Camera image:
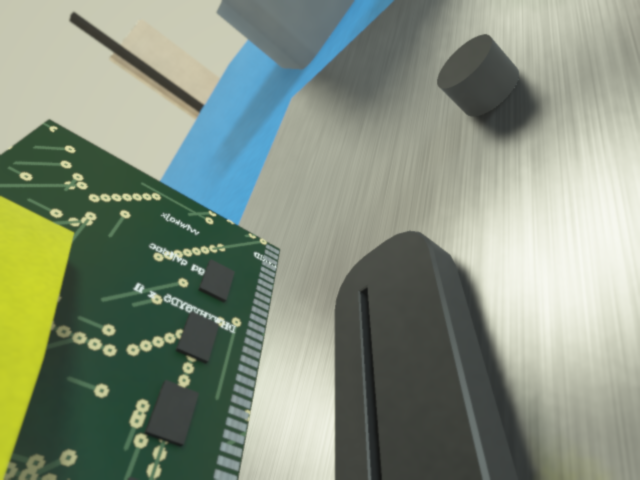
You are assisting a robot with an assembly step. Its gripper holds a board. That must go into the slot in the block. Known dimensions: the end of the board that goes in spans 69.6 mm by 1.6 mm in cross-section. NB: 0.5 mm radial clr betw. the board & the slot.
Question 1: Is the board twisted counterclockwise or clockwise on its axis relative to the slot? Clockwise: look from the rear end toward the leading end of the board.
counterclockwise
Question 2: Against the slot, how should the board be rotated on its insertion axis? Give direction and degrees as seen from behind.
Clockwise 3°
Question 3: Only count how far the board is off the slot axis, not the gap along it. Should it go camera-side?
Yes.
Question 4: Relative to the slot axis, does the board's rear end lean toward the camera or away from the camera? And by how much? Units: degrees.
away, 6°
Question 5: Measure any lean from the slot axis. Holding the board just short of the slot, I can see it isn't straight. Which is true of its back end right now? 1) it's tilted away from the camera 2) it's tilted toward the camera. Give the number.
1
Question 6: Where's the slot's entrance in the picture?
[372, 434]
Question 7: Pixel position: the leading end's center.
[256, 373]
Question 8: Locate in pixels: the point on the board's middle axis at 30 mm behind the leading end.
[96, 303]
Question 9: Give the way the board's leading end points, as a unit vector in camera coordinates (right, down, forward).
[0.81, 0.48, 0.33]
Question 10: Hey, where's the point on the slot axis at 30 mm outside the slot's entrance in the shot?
[236, 377]
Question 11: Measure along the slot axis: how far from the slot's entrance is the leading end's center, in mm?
22 mm
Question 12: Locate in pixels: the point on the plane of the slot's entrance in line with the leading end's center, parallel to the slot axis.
[344, 411]
